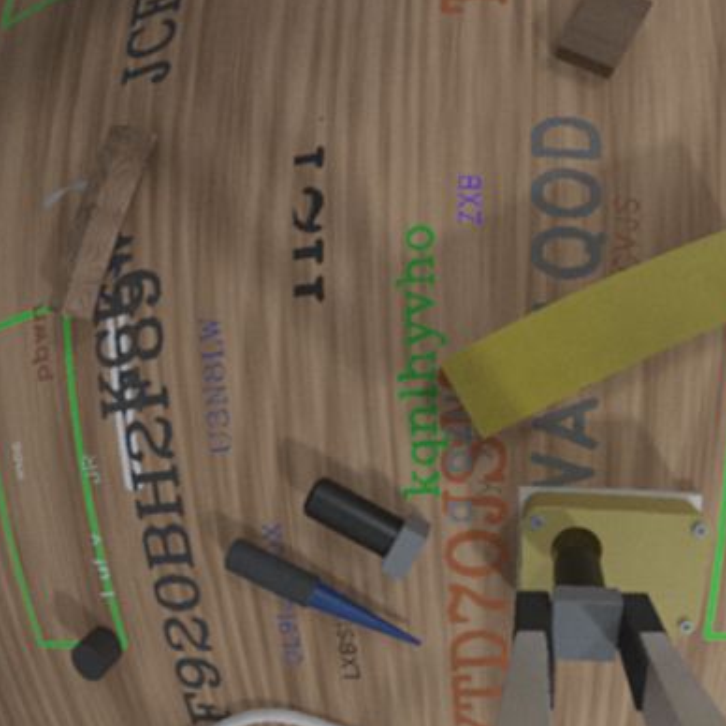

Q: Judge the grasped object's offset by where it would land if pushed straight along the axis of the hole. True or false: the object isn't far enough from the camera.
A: False
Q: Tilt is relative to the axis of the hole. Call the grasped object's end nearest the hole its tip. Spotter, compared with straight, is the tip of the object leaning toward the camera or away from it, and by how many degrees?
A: Toward the camera, 2°
